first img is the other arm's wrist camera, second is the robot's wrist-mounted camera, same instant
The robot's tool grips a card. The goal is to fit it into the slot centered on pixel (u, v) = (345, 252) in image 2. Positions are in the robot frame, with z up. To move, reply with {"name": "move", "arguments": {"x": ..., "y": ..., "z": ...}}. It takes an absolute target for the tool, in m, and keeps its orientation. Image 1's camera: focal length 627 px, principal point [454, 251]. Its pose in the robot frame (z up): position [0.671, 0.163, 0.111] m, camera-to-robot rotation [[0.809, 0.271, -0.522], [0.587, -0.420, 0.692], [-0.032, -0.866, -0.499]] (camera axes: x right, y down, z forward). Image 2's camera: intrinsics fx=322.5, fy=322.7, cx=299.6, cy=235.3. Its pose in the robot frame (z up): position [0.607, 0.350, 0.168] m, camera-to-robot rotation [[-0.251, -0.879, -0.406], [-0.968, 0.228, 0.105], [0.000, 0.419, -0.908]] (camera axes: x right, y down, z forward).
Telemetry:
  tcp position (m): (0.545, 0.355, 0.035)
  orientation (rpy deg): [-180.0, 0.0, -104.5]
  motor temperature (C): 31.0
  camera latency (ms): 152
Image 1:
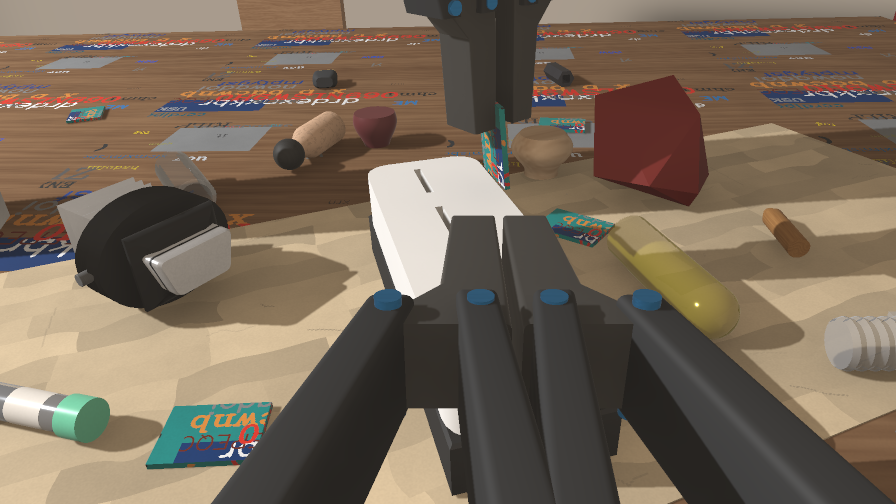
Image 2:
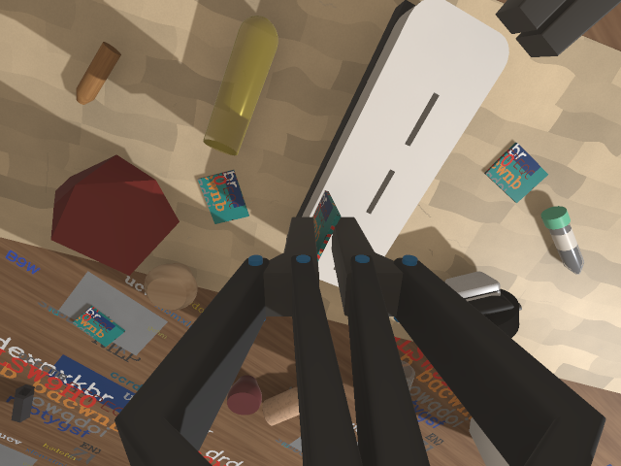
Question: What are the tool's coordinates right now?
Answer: (0.545, 0.355, 0.035)
